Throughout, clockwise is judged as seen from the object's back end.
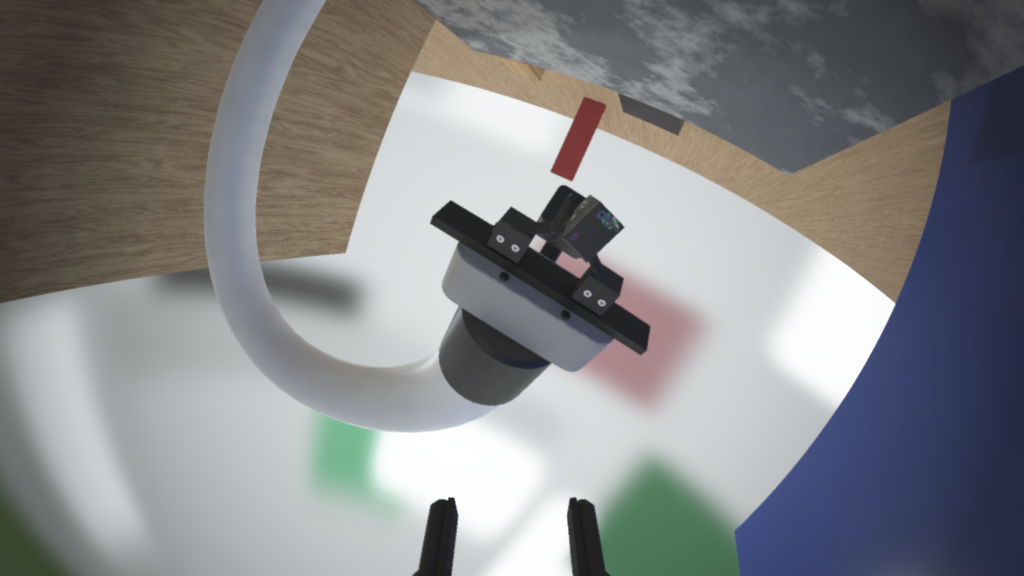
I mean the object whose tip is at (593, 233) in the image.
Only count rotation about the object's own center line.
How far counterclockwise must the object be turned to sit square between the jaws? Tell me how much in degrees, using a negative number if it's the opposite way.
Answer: -12.9
